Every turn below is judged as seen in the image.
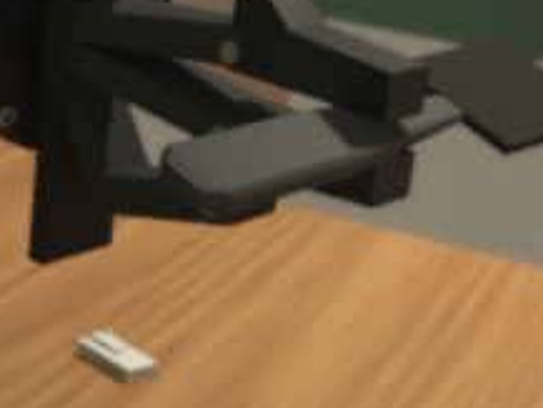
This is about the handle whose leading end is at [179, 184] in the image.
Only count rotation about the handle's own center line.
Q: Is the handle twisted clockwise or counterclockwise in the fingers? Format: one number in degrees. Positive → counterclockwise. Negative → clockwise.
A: -19
